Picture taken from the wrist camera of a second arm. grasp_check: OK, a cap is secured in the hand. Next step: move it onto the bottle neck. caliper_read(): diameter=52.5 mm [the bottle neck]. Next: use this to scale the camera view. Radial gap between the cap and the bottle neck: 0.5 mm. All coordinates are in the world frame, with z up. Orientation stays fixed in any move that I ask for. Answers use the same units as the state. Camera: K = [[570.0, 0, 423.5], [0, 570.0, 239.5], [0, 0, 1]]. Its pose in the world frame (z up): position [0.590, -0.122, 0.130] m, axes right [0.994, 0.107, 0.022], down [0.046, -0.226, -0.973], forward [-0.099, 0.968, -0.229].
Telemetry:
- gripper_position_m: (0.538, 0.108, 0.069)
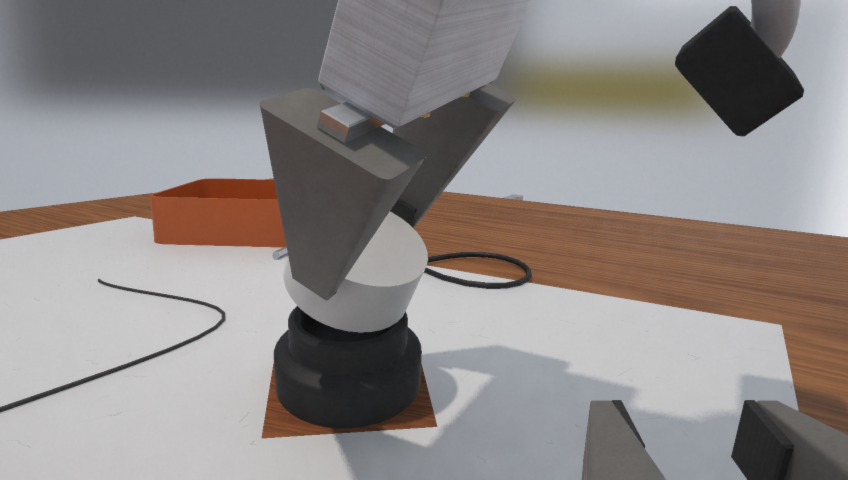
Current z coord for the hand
0.069
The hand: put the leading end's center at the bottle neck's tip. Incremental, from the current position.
(0.001, -0.003, -0.013)
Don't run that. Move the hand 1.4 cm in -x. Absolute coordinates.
(0.524, 0.108, 0.069)
